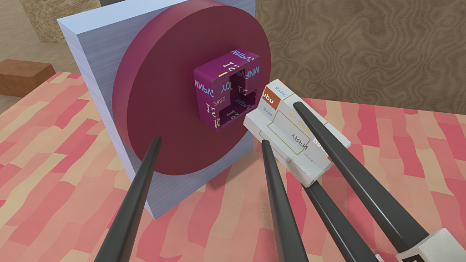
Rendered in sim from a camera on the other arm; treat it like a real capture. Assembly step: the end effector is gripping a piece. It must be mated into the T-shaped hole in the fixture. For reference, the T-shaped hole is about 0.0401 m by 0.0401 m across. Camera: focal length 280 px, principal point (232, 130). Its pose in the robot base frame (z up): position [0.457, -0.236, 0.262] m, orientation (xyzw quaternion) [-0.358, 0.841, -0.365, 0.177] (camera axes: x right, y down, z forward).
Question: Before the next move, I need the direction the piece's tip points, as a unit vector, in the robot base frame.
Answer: [0.96, -0.02, 0.29]

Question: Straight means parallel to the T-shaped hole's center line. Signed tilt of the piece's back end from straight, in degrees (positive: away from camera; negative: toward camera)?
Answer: +10.9°

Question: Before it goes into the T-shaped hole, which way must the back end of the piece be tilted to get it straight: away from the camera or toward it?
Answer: The back end must be tilted 10.9° toward the camera.

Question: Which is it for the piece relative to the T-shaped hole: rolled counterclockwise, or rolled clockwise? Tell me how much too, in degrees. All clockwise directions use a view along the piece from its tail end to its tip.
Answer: 0.7° clockwise

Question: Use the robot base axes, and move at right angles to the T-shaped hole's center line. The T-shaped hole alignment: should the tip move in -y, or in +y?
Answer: +y

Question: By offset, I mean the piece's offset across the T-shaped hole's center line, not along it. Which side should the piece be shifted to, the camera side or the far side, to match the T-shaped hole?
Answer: The camera side, 8.2 mm.

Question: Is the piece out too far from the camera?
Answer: Yes

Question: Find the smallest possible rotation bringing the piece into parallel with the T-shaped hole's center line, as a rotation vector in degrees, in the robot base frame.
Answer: [0, 17, 1]

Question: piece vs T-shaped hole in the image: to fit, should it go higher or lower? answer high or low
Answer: low

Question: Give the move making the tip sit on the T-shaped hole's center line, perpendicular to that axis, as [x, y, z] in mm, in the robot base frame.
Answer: [0.0, 11.2, 0.4]

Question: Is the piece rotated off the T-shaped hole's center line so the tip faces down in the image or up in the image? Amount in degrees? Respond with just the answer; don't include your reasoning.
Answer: 12.6° up

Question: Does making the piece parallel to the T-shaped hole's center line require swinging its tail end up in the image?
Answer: yes
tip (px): (264, 98)
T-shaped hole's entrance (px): (238, 95)
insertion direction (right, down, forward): [-0.68, -0.47, 0.56]
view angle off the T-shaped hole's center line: 53.2°
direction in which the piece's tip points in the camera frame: [-0.65, -0.67, 0.35]
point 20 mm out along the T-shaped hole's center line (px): (257, 106)
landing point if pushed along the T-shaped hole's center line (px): (249, 90)
